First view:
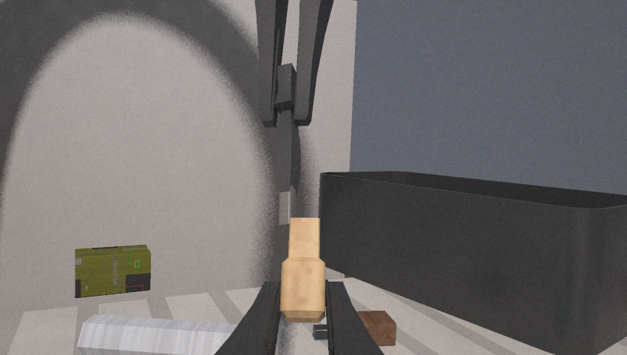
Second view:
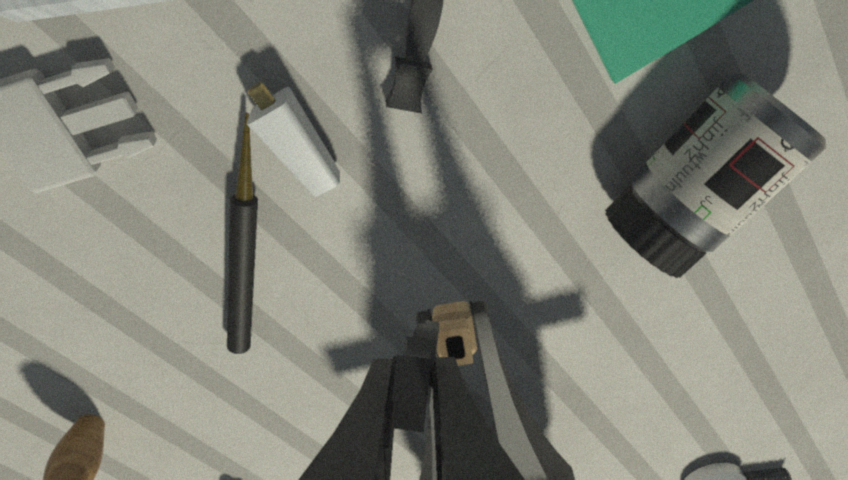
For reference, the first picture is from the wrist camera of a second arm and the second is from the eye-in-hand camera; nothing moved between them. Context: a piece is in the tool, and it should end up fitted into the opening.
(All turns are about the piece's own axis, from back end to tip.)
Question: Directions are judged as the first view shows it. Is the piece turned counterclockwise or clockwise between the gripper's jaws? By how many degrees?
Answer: 7.5 deg counterclockwise
